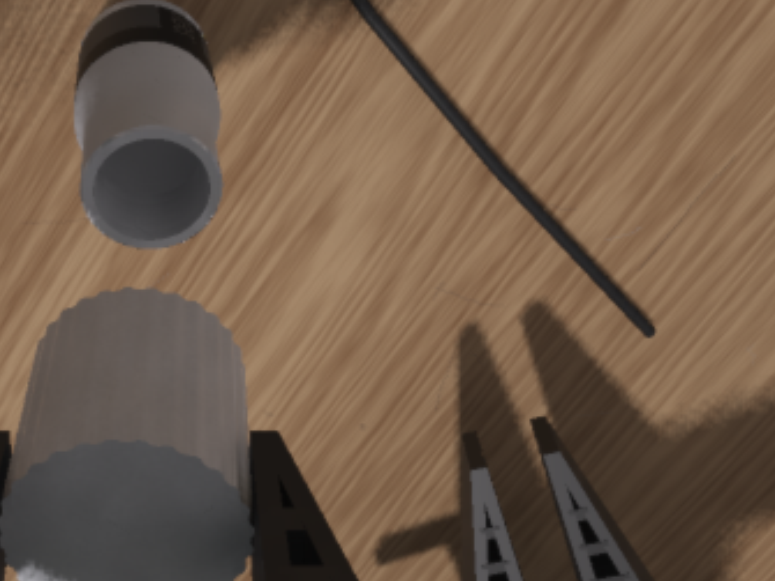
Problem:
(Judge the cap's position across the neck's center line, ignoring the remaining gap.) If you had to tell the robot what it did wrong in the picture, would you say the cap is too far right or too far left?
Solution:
I'd say it's too far left.
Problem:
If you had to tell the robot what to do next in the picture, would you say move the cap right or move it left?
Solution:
I'd say move it right.
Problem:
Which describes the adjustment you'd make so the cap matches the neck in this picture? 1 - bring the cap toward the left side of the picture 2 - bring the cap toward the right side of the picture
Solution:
2
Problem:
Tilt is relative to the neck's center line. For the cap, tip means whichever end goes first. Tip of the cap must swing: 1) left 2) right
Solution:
1
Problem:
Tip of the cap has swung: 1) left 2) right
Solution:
2
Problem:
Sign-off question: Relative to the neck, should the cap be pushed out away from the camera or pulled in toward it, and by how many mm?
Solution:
In toward the camera, 9.9 mm
